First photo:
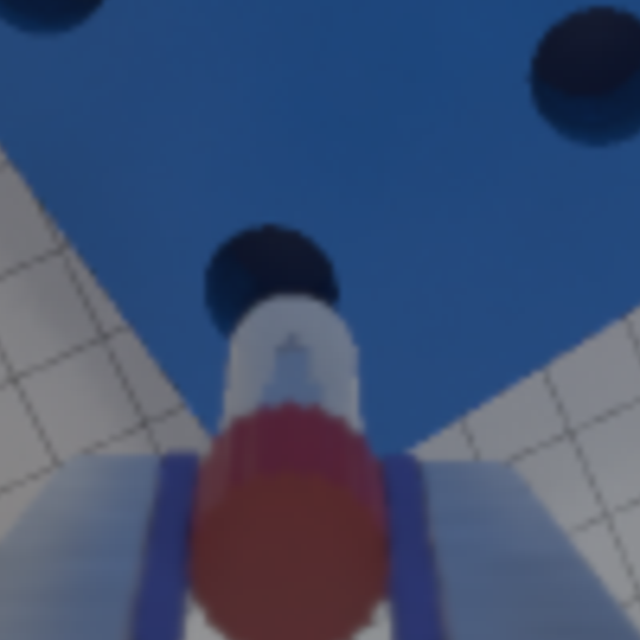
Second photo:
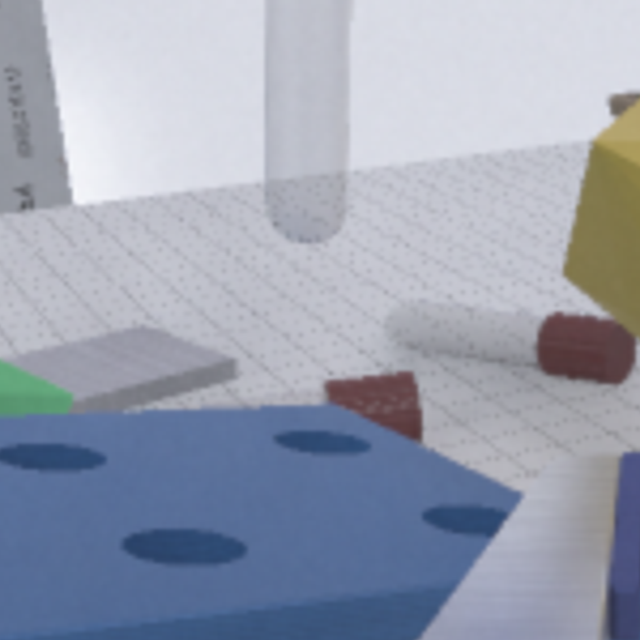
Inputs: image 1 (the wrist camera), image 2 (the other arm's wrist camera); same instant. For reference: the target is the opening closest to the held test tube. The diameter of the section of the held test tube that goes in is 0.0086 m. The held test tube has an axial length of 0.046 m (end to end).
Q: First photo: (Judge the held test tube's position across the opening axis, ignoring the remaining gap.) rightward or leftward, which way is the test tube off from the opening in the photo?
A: rightward
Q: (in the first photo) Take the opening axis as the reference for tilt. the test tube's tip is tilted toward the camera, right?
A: no
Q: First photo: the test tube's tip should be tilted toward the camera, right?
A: yes
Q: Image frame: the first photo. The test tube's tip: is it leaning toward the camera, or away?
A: away
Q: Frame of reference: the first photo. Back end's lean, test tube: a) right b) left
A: a
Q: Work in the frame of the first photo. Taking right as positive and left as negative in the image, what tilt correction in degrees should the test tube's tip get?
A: 3°
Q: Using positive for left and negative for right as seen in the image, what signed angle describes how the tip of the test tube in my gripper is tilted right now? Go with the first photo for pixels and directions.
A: 3°
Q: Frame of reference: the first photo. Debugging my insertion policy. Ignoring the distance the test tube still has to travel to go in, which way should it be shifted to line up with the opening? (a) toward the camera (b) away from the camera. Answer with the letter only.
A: b
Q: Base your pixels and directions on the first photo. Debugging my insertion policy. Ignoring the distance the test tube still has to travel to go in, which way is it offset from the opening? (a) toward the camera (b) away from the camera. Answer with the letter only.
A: a
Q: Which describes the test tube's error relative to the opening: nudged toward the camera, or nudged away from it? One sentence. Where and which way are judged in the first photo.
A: It's nudged toward the camera.
